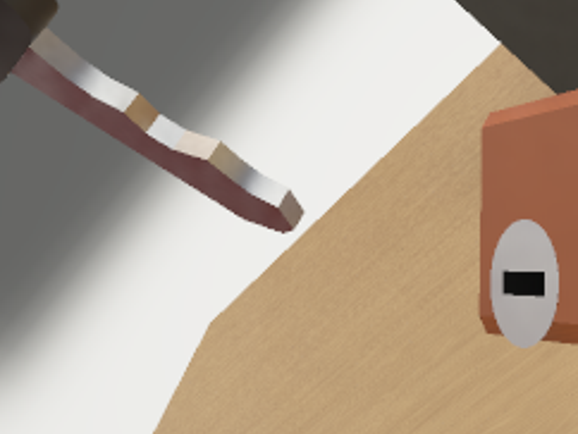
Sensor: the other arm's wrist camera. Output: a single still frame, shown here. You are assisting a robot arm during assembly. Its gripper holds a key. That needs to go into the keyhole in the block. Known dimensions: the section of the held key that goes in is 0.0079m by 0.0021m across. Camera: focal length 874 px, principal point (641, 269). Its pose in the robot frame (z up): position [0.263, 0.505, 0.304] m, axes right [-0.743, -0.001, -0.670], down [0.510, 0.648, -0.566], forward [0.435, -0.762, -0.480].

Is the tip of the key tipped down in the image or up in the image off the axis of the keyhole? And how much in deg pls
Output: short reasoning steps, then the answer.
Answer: Tip at (294, 222)
20 mm back along its center line: (81, 83)
If it were straight, that would be at (34, 210)
The difference has a component of 130.9 px up in the image
At about 12.52 px/mm, that's 130.9 / 12.52 = 10.5 mm
Its back end leans asin(10.5 / 20) = 32° that way, so its tip points down in the image
=> down, 32°
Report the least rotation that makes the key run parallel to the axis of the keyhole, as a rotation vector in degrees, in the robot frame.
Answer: [-25, 19, -3]
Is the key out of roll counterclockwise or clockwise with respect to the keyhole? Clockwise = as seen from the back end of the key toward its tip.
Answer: counterclockwise
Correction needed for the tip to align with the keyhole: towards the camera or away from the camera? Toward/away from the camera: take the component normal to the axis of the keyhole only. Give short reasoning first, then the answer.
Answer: Tip at (294, 222), keyhole at (523, 283)
Gap along the axis ≈ 23.5 mm
Pushed straight in, it lands at (512, 232)
Its miss has a component of 12.1 px away from the camera
Scale that way ≈ 4.81 px/mm
Offset = 12.1 / 4.81 = 2.5 mm
=> towards
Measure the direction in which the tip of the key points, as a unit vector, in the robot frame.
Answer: [0.04, -0.08, -1.00]
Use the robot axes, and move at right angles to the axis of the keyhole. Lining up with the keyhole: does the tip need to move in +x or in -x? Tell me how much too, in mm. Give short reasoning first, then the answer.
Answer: Move down in the image ≈ 5.5 mm, along [0.53, 0.64, -0.55]
Move away from the camera ≈ -2.5 mm, along [0.80, -0.60, 0.07]
x: 5.5 × 0.53 + -2.5 × 0.8 = 0.9 mm
=> +x, 0.9 mm
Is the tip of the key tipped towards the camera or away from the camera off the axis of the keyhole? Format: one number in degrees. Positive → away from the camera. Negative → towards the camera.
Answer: 1
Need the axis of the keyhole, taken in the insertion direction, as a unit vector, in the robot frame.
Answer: [-0.29, -0.48, -0.83]
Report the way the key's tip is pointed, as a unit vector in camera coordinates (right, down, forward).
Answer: [0.64, 0.53, 0.56]
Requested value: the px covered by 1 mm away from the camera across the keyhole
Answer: 4.9
